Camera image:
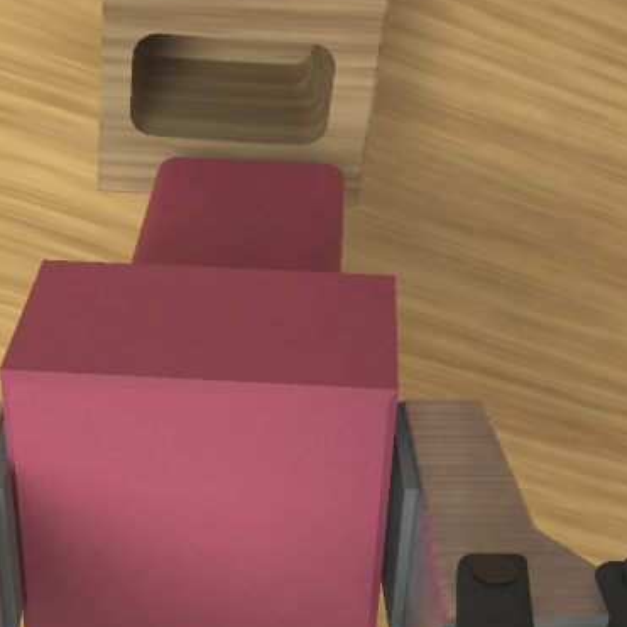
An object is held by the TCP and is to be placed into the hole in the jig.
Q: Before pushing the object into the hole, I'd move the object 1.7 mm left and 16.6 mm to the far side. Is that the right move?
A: Not yet. That move goes the wrong way. Swing the object's rear end 6° right and 4° to the far side, pivoting on its tip. Twist it 4° clockwise, as seen from its rear end. Move the object 1.7 mm left and 16.6 mm to the near side. Then slide it straight in.

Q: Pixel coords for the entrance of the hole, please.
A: [231, 90]

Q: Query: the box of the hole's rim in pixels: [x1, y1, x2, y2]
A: [128, 31, 338, 146]

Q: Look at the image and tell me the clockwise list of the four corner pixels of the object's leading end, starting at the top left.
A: [157, 156], [345, 163], [340, 251], [158, 243]

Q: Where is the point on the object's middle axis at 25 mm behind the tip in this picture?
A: [238, 276]

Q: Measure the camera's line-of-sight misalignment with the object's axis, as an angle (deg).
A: 26

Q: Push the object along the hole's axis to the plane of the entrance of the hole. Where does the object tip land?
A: [248, 181]
